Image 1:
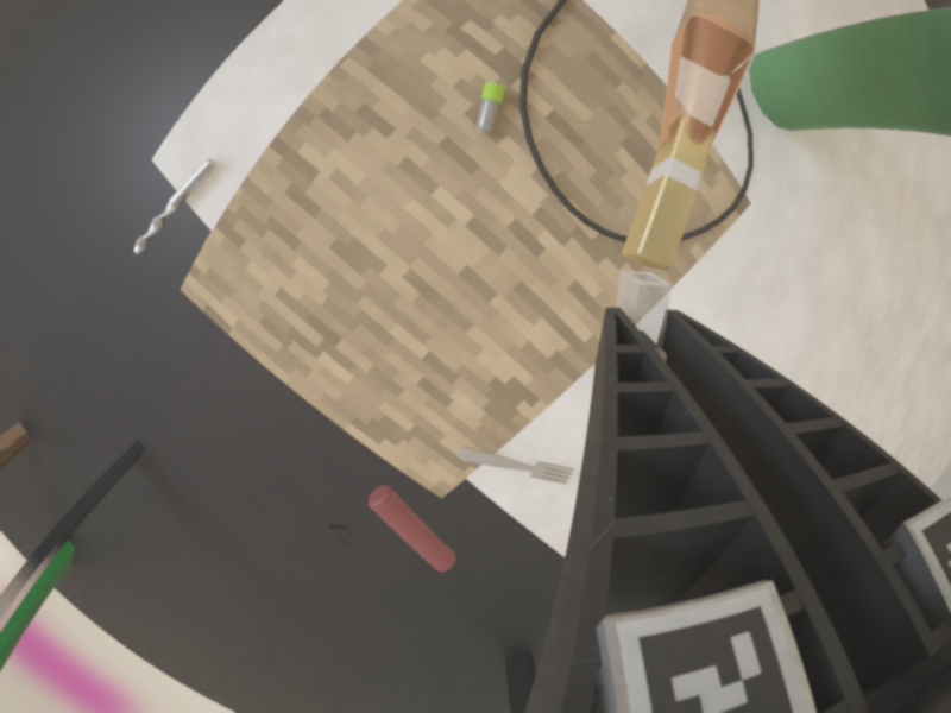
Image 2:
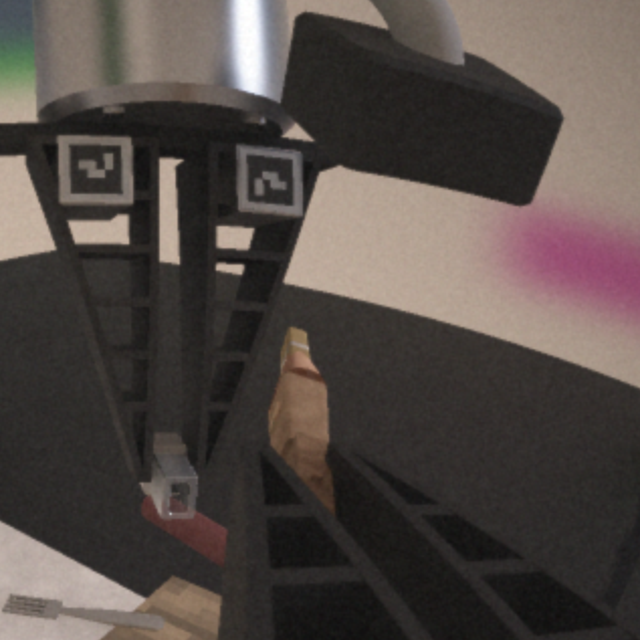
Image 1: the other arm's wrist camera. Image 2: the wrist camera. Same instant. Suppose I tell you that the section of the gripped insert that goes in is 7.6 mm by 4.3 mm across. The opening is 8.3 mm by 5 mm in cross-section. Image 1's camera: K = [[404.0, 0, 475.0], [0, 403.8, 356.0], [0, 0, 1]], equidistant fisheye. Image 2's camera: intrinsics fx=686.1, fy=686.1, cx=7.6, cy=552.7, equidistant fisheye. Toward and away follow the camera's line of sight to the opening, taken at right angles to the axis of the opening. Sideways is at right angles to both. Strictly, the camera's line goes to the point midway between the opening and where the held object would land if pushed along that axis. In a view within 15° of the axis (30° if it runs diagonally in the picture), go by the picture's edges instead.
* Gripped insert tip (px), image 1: (643, 262)
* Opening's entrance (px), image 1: (645, 276)
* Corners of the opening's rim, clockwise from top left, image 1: (629, 272), (648, 273), (662, 282), (642, 280)
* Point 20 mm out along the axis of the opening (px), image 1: (653, 191)
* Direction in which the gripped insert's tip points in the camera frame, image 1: [-0.34, 0.90, 0.26]
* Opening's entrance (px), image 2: (179, 498)
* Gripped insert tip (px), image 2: (293, 343)
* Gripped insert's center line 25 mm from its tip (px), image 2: (296, 389)
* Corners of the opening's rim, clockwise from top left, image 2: (171, 484), (190, 483), (187, 513), (168, 513)
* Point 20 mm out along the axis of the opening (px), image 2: (198, 537)
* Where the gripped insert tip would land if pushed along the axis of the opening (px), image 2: (274, 331)
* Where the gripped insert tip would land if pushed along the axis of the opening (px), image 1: (630, 355)

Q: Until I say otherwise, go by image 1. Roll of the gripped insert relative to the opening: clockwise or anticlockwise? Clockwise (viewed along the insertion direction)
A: Clockwise

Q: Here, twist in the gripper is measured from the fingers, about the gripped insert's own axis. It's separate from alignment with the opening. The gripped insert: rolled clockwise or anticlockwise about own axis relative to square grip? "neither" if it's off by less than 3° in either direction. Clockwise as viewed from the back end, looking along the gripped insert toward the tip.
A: Clockwise

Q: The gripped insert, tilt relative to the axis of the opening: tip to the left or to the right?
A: Left

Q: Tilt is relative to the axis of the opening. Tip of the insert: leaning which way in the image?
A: Left

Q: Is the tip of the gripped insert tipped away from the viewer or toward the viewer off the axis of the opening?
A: Toward

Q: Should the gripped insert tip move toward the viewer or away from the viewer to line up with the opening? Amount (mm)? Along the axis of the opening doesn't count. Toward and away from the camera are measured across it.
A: 48.5 mm away

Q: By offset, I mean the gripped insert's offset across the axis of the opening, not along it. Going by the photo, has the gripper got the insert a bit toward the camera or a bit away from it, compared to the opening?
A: A bit toward the camera, 48.5 mm.

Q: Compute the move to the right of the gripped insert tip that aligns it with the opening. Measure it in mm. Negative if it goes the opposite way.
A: +0.5

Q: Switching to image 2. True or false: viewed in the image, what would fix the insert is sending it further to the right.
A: False

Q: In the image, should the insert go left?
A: Yes
